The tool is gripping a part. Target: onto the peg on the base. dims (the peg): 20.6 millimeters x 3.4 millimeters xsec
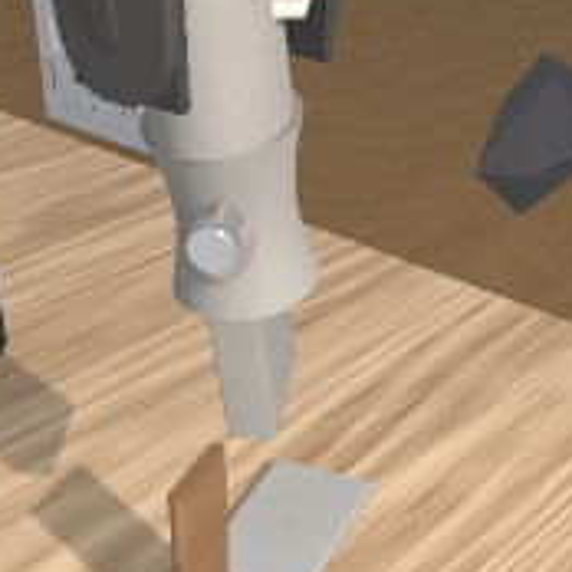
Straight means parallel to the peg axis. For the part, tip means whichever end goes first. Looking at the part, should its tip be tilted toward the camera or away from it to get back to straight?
toward
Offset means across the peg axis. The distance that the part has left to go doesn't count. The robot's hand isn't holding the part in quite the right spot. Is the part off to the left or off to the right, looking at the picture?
It's off to the right.
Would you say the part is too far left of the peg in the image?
No
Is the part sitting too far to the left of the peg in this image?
No
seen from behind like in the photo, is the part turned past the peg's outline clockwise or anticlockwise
anticlockwise
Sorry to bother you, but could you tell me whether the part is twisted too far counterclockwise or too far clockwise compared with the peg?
Counterclockwise
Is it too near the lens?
Yes
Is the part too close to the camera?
Yes.
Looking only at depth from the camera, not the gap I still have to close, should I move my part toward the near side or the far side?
Toward the far side.
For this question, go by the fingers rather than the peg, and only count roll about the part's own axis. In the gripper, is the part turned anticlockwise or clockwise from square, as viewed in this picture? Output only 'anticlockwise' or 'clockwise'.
anticlockwise
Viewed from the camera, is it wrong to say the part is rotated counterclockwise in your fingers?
No
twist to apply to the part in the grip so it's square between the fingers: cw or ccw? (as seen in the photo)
cw
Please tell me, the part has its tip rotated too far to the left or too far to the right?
Too far to the right.
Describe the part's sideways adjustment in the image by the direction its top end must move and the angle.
Right, 7°
